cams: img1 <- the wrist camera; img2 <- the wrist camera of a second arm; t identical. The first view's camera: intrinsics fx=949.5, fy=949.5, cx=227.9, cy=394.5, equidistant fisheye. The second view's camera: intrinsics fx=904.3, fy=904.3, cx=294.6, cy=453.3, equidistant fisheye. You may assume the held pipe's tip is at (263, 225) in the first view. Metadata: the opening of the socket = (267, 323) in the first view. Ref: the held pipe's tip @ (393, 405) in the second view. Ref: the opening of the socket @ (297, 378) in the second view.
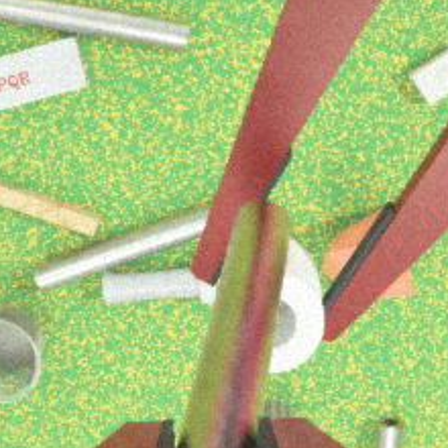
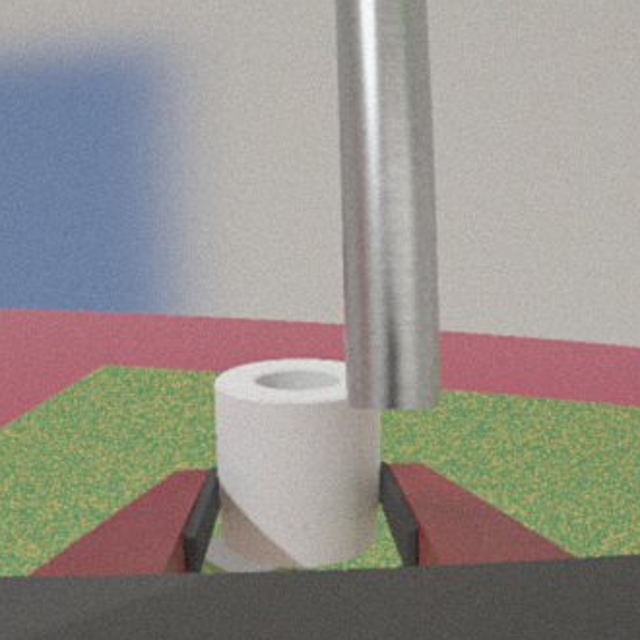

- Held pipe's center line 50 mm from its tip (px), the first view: (235, 359)
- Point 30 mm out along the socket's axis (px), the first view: (267, 382)
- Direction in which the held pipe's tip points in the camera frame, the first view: [0.13, -0.63, 0.76]
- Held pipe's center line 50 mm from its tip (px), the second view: (383, 51)
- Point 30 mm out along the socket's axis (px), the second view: (295, 189)
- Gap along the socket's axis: 1.5 mm
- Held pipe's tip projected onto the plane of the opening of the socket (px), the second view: (393, 416)
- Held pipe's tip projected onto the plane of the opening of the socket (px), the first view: (263, 223)
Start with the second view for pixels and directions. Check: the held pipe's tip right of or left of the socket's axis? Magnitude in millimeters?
Right, 14.1 mm
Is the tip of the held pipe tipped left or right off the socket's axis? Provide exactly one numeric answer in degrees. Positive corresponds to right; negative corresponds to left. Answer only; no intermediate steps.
1
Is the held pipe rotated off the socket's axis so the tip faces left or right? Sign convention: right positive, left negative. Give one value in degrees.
1
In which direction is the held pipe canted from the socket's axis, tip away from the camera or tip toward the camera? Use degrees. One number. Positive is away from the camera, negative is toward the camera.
-12
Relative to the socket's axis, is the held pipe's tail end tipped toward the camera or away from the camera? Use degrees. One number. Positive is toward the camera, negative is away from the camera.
-12
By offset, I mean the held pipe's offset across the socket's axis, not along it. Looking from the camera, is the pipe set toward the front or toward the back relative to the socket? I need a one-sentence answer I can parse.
It is set toward the front.
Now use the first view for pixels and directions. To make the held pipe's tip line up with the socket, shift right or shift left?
Right
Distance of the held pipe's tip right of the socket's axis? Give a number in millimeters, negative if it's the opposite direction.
-1.3
